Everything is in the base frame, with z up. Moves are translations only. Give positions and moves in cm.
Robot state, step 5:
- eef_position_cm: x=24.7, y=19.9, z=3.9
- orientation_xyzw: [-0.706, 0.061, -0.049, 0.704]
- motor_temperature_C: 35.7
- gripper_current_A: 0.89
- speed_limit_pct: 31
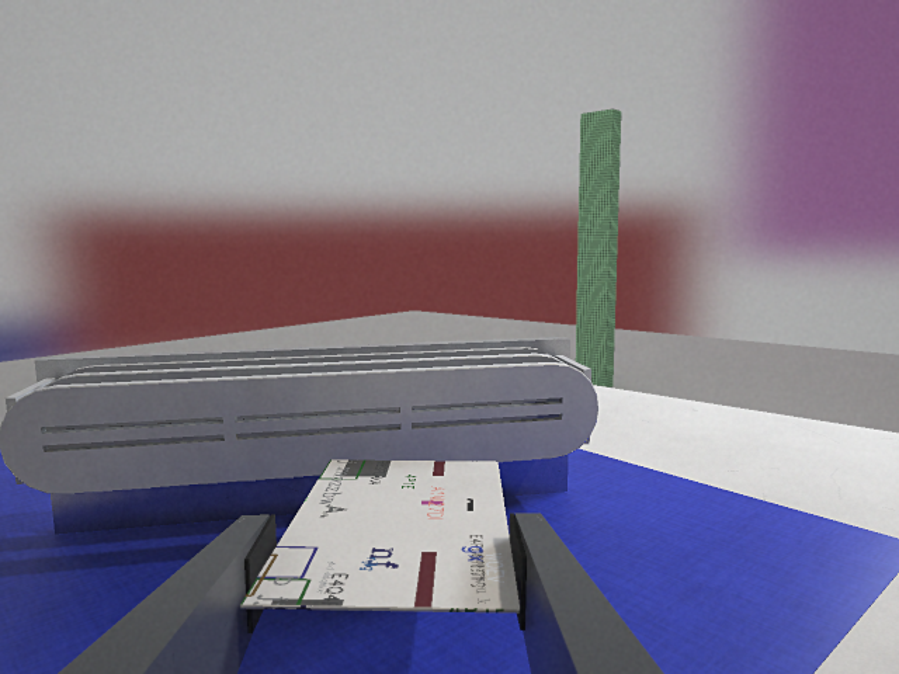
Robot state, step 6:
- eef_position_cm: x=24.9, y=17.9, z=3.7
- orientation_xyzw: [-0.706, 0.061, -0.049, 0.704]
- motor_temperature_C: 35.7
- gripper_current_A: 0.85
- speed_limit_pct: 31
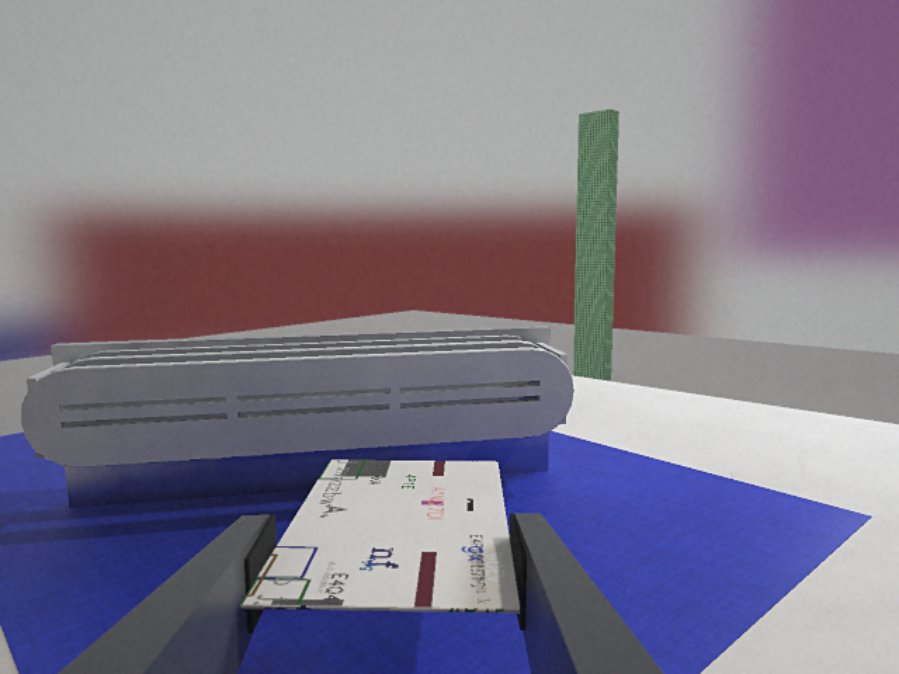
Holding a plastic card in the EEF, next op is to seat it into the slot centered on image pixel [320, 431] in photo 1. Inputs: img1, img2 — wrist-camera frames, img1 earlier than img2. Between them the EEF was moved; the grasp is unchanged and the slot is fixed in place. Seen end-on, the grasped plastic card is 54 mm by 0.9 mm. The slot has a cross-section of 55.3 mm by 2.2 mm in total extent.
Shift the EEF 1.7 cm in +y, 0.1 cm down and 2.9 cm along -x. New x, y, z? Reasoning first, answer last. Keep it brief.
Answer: Now at x=24.9, y=17.9, z=3.7
Move by x=-2.9, y=1.7, z=-0.1
x: 24.9 - 2.9 = 22.0
y: 17.9 + 1.7 = 19.6
z: 3.7 - 0.1 = 3.6
Final answer: x=22.0, y=19.6, z=3.6
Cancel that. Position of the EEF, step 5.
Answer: x=24.7, y=19.9, z=3.9
